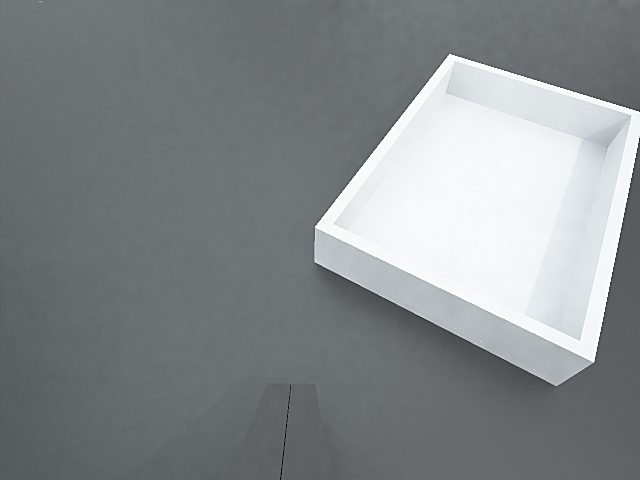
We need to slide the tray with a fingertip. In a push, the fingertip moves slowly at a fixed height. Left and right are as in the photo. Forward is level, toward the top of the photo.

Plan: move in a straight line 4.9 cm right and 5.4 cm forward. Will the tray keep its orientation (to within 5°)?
Yes
